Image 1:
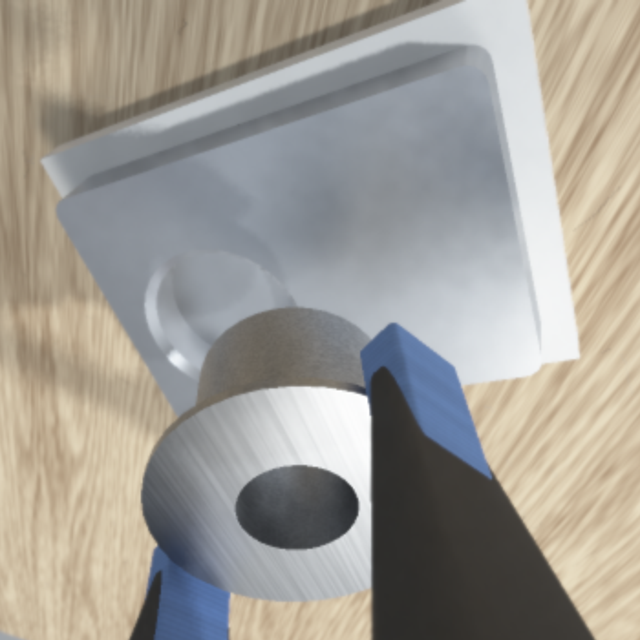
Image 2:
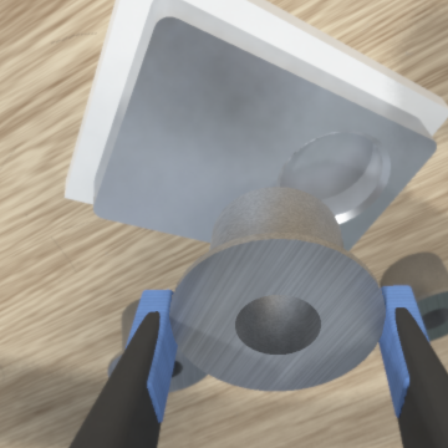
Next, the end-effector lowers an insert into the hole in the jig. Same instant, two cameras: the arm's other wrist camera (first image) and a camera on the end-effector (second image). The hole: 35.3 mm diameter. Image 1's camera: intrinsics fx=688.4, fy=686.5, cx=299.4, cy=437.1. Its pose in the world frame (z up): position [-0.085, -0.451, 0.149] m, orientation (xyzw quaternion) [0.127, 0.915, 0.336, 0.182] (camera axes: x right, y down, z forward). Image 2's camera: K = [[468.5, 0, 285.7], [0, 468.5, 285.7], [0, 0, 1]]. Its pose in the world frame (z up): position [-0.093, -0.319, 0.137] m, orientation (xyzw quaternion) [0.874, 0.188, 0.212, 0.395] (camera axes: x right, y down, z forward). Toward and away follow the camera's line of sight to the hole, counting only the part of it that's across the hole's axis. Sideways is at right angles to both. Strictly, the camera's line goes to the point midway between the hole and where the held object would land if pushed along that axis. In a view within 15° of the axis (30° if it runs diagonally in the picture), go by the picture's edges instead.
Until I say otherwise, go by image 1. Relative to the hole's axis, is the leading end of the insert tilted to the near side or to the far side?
Far side
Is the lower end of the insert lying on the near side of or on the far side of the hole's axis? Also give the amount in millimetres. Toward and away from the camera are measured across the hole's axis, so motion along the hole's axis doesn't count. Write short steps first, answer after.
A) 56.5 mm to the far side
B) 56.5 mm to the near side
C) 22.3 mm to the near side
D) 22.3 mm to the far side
Image 1: leading end at (293,389), hole at (224,327)
Image 2: leading end at (276,244), hole at (333,183)
Let g be the gap along the axis, d the offset away from image 1's camera, and s the offset to the right in image 1
s ≈ 18.1 mm
In image 1 it looks 3.0 mm out along the axis: 0.64 g + 0.77 d - 0.07 s = 3.0
In image 2 it looks -19.4 mm across the axis (right is positive): 0.99 d + 0.15 s = -19.4
Solving: g = 33.5 mm, d = -22.3 mm
So: C
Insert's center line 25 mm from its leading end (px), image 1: (296,489)
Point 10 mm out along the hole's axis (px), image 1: (209,351)
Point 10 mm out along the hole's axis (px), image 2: (342,203)
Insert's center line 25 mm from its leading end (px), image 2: (278,312)
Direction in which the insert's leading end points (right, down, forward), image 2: [-0.02, -0.66, 0.75]
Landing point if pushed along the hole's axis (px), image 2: (253,164)
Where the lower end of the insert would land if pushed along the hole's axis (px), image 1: (334,292)
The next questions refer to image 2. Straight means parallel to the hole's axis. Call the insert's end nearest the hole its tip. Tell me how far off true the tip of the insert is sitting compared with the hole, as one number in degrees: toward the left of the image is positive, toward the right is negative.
-7°
